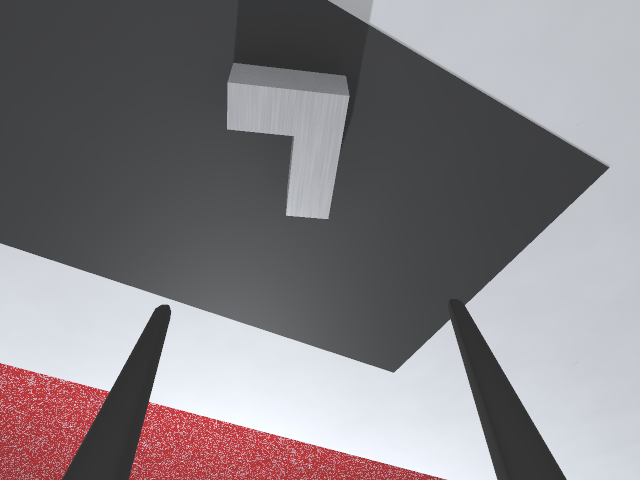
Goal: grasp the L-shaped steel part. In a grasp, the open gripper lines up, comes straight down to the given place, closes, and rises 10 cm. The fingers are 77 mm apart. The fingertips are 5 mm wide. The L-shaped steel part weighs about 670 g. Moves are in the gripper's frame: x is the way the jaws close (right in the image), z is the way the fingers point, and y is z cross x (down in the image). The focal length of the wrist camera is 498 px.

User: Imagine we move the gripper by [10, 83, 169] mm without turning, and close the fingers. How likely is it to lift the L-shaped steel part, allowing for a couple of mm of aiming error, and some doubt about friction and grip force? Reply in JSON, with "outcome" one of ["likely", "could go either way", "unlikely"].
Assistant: {"outcome": "could go either way"}

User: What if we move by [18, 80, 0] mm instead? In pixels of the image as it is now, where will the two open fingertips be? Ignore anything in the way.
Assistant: [258, 452] and [460, 446]

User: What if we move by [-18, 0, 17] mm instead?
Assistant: [120, 269] and [376, 264]

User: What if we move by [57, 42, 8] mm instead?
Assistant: [365, 370] and [586, 365]

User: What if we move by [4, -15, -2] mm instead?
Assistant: [173, 274] and [476, 269]

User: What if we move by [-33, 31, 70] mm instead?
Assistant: [138, 236] and [321, 233]

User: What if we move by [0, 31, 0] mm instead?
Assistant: [189, 376] and [432, 370]

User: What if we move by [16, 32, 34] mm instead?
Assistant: [248, 300] and [455, 296]
